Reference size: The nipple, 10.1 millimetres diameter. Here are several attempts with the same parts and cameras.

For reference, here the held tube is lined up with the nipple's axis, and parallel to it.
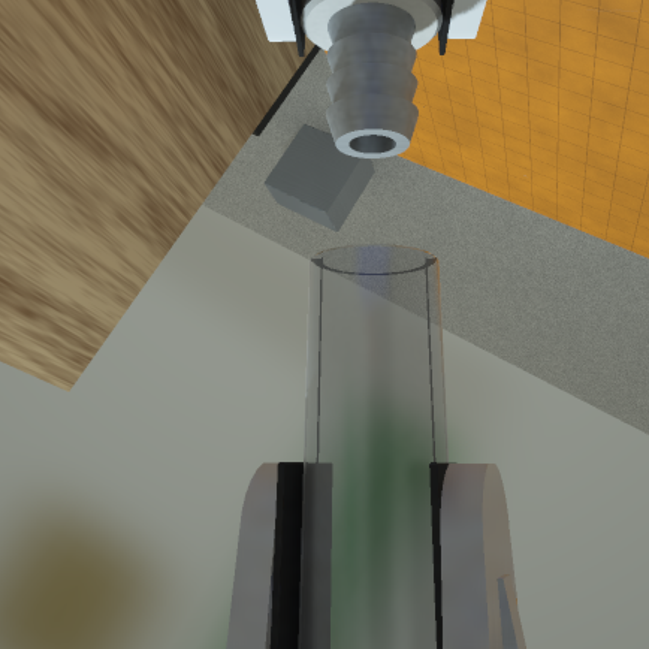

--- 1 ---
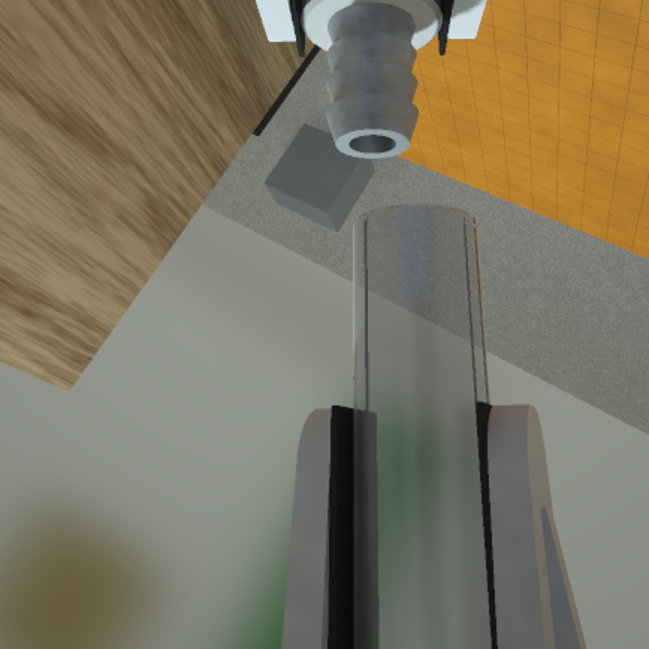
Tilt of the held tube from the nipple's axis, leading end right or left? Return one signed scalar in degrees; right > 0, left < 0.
0
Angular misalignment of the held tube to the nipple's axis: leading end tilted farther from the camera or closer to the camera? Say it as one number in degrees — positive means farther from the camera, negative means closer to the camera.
0
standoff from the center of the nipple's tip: 7.8 mm
